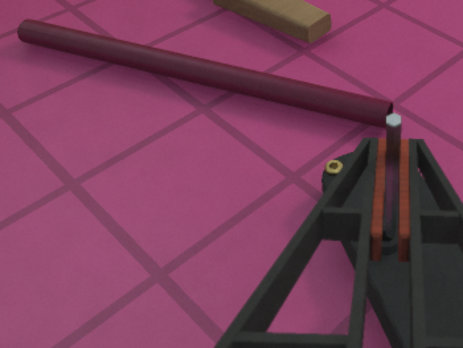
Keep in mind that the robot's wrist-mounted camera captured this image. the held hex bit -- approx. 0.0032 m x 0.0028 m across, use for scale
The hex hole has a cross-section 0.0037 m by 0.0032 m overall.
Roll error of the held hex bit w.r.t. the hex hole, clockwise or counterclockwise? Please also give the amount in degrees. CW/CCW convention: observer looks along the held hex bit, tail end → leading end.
Hard to tell from this view: somewhere between 52 deg clockwise and 19 deg clockwise. A closer look or another angle would help.
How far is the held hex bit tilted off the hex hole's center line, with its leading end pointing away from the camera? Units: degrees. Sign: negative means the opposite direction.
20
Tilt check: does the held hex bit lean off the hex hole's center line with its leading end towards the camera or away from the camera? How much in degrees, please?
20 deg away
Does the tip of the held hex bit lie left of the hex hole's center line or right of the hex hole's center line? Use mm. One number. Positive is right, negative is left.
1.1
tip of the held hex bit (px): (390, 233)
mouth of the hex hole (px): (386, 235)
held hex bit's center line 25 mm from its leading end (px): (391, 202)
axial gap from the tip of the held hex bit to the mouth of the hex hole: 1.2 mm
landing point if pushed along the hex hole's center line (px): (390, 235)
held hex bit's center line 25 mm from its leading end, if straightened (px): (392, 172)
